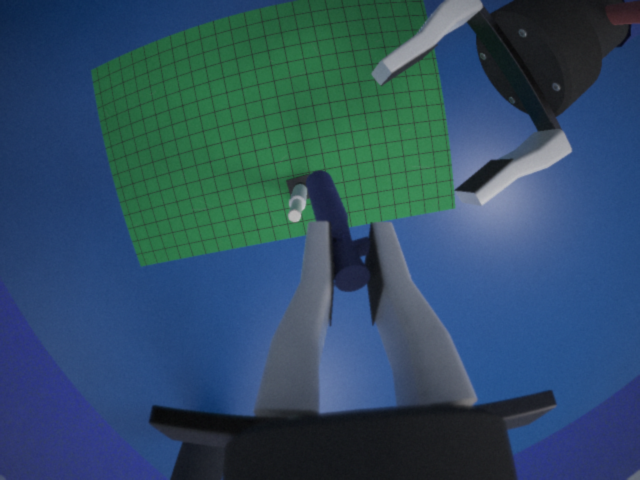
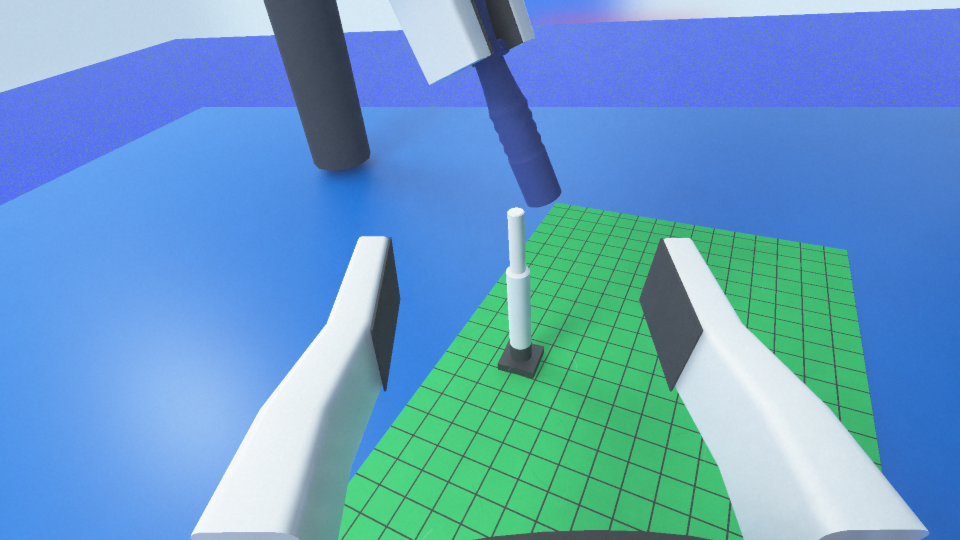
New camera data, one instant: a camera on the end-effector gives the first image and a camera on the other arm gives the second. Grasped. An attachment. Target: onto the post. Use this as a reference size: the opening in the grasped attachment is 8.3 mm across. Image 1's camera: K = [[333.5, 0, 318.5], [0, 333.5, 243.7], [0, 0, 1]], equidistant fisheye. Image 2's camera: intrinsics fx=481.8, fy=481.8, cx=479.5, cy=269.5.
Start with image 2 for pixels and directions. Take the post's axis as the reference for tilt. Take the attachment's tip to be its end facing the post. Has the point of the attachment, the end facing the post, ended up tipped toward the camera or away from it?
Toward the camera

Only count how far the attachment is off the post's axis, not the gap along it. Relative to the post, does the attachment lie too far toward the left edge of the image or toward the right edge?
It lies too far toward the right edge.

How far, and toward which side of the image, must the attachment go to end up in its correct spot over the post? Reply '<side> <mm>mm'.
left 12.0mm

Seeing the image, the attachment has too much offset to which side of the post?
The right

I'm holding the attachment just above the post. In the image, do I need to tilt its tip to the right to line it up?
No

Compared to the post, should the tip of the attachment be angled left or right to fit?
Left.

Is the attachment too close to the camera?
Yes.

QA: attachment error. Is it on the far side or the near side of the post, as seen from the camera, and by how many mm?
Near side, 25.6 mm

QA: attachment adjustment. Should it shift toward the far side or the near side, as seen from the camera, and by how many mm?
Far side, 25.6 mm
